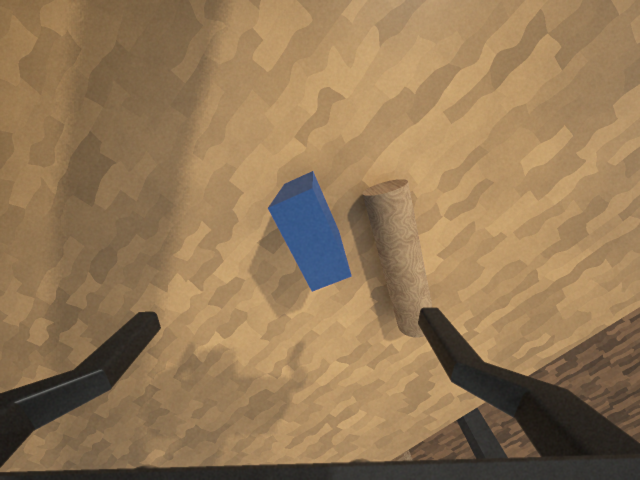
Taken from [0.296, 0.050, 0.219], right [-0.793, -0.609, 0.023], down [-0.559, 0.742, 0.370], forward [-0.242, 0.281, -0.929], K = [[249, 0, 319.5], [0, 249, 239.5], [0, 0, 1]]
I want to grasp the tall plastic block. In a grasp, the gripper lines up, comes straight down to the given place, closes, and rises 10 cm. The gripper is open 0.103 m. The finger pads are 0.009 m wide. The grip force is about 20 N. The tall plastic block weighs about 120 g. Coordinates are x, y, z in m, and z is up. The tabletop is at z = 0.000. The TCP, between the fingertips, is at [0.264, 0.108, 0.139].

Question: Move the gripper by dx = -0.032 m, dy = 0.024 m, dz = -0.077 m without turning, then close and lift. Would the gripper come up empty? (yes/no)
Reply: yes

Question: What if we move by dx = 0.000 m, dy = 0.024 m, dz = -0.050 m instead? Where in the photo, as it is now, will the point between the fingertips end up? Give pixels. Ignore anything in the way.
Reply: [274, 290]

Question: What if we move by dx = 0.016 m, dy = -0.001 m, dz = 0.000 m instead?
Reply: [258, 296]

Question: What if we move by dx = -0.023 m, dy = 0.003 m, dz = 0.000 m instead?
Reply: [330, 350]

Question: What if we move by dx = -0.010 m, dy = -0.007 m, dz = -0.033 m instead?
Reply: [319, 278]
